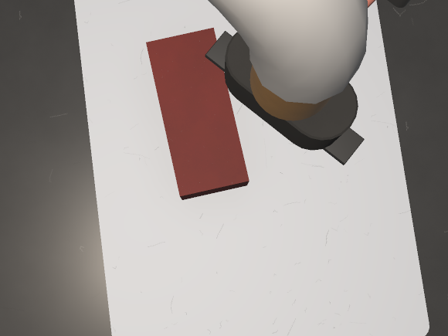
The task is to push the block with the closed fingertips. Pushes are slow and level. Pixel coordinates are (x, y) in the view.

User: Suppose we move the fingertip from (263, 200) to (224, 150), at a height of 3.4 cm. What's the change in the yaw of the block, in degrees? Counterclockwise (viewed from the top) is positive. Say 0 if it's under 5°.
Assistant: 0
